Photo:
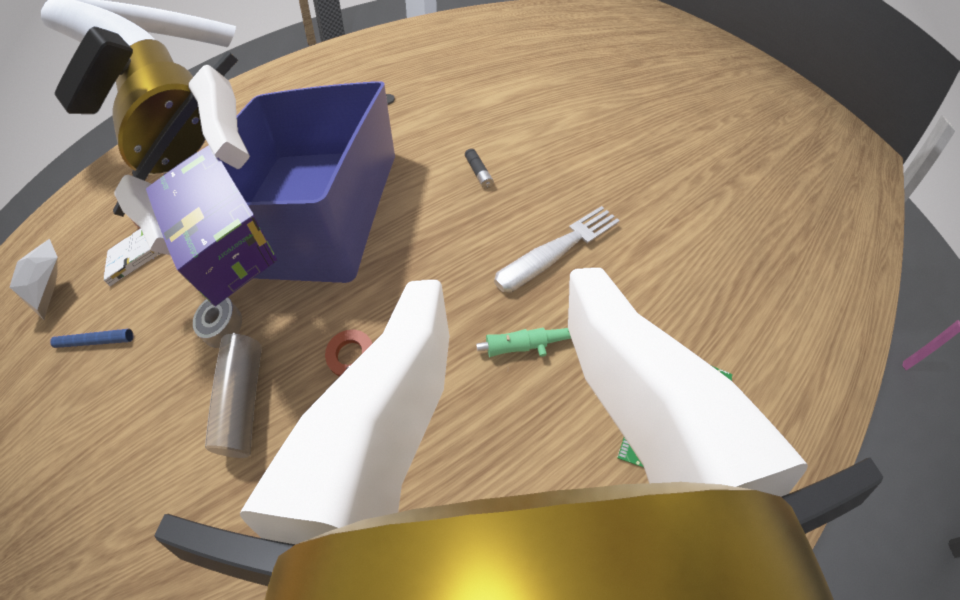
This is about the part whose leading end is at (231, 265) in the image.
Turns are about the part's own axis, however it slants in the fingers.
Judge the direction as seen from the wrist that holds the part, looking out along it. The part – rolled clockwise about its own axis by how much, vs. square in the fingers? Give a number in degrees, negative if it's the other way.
-26.6
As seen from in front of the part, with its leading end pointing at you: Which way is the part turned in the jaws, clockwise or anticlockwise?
clockwise
